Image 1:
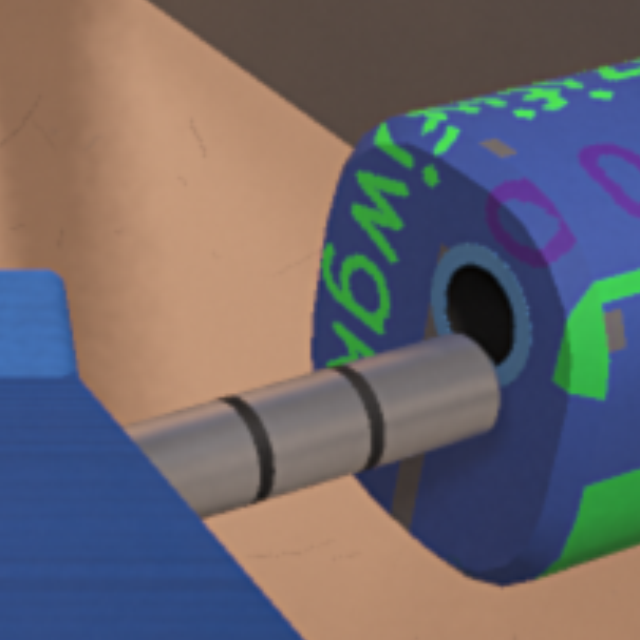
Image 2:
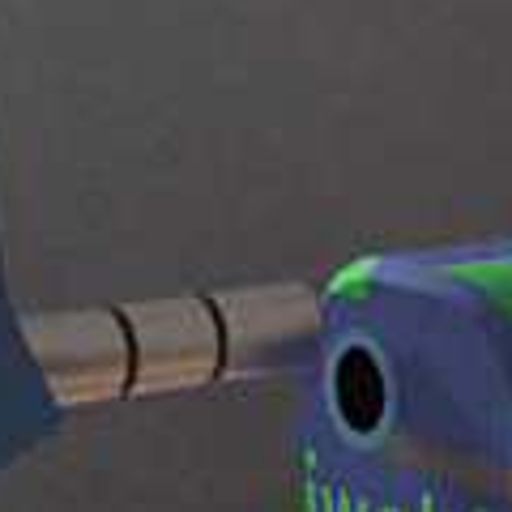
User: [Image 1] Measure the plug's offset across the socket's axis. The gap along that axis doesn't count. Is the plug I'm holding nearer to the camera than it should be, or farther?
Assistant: It's nearer than it should be.

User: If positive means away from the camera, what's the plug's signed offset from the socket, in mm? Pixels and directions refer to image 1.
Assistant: -4.1 mm

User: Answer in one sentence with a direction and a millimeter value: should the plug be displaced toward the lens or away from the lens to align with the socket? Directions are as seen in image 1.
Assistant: It should be displaced 4.1 mm away from the lens.

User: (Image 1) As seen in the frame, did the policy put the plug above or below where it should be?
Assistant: Below

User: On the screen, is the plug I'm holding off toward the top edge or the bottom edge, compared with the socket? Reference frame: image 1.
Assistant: bottom
